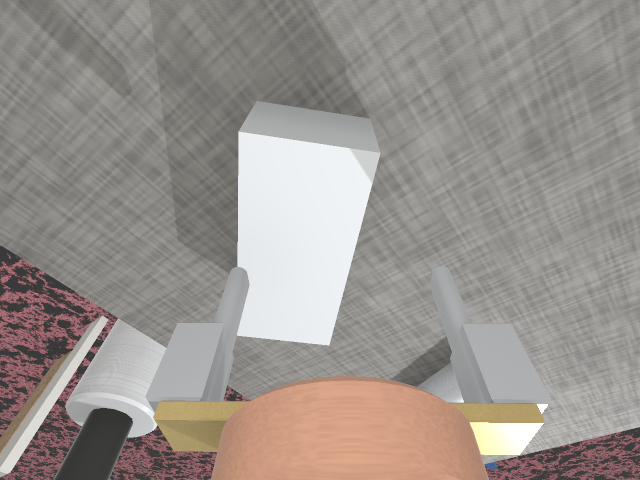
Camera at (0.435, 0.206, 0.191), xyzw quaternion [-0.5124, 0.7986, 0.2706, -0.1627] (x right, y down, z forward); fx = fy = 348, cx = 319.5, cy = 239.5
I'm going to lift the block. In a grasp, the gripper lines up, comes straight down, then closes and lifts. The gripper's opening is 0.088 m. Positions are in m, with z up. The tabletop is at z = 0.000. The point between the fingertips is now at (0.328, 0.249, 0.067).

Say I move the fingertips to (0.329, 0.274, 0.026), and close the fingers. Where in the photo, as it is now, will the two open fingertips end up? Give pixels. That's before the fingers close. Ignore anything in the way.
(224, 242) and (370, 241)

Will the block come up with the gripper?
Yes.

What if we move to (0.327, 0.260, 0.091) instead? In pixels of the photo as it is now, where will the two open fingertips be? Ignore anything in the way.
(217, 323) and (417, 324)

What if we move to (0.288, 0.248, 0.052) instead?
(290, 304) and (442, 304)

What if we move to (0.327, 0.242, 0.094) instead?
(250, 317) and (460, 317)

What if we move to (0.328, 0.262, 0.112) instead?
(199, 365) and (423, 366)
